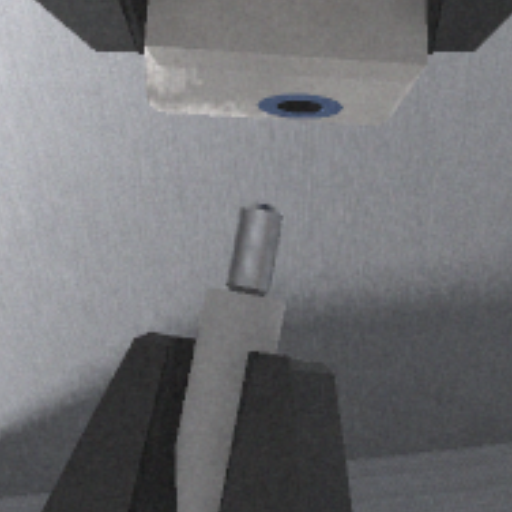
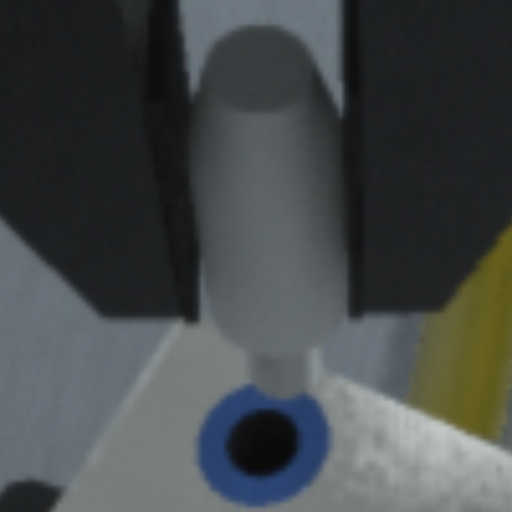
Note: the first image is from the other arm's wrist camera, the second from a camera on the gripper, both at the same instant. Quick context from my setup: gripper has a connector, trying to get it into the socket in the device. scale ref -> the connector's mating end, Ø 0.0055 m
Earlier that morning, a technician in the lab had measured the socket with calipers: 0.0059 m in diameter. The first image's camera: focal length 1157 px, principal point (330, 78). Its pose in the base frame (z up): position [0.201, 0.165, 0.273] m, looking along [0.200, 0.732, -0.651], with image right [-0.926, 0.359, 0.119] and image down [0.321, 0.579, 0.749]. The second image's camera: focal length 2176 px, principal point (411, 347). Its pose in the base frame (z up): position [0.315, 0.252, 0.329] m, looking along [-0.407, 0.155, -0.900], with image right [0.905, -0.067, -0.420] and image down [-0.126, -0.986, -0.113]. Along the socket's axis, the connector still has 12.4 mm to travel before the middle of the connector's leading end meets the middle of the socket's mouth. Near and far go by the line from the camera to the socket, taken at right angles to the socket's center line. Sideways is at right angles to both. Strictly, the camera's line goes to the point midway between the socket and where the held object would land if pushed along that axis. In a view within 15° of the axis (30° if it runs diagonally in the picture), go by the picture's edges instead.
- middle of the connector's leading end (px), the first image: (263, 205)
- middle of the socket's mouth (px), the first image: (300, 106)
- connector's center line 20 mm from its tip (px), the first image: (232, 369)
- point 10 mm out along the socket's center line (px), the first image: (297, 184)
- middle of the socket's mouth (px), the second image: (263, 443)
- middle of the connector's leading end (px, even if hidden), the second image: (285, 370)
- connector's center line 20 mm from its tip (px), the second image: (272, 224)
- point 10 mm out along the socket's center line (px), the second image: (232, 387)
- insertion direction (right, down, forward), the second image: [0.16, 0.45, 0.88]
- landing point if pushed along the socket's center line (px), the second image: (319, 440)
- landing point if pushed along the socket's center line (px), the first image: (267, 109)
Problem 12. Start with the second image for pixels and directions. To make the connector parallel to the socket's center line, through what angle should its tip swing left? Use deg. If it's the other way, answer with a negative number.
-10
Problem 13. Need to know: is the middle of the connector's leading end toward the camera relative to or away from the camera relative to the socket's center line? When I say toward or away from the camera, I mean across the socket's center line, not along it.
toward
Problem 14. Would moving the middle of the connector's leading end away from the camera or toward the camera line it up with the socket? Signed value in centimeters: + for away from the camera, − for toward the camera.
0.21
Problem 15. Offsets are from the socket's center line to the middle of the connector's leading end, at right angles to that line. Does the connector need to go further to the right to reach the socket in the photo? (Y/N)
N
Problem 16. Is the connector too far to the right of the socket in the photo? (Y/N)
Y
